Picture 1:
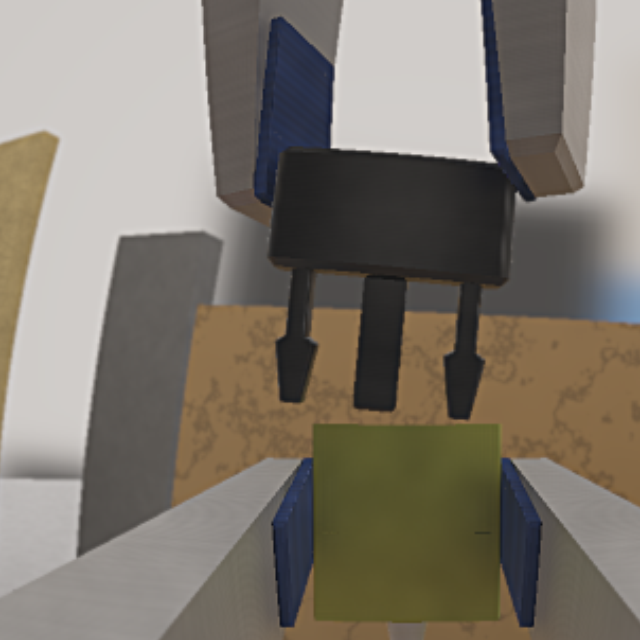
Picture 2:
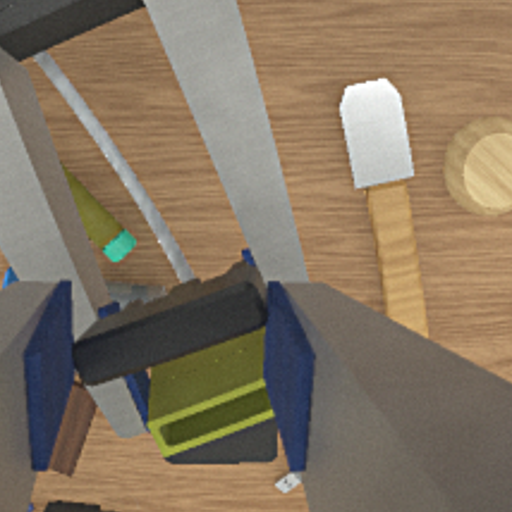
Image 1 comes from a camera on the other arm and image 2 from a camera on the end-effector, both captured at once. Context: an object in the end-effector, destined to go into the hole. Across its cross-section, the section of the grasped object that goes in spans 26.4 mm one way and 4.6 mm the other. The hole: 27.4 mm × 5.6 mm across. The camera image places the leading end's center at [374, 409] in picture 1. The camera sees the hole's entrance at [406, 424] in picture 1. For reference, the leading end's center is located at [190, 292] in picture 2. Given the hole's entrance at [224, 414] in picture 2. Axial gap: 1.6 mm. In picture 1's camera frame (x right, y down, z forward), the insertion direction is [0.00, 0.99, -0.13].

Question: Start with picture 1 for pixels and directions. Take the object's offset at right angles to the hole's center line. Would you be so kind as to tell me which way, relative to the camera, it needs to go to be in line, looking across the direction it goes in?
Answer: Away from the camera
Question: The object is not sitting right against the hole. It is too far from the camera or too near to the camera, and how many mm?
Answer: Too near to the camera, by 27.6 mm.
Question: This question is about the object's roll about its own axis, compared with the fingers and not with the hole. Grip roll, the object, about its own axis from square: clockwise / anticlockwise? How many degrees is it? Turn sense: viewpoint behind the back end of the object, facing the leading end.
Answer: 22° anticlockwise
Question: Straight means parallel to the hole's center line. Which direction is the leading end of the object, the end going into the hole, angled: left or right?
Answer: left
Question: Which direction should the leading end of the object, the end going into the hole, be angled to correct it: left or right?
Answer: right
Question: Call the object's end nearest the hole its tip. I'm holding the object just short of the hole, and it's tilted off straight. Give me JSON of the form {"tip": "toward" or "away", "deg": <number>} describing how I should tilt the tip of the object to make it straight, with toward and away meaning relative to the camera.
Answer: {"tip": "toward", "deg": 8}
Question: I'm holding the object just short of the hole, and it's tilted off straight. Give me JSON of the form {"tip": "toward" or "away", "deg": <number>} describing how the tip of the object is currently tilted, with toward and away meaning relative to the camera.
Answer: {"tip": "away", "deg": 8}
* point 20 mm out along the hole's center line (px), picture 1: [406, 308]
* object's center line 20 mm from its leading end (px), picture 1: [389, 251]
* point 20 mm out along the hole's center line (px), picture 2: [232, 464]
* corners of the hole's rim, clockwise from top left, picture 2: [156, 427], [283, 378], [292, 400], [167, 448]
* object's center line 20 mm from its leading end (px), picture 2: [176, 318]
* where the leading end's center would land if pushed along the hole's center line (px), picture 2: [190, 289]
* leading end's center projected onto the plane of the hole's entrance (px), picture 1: [374, 422]
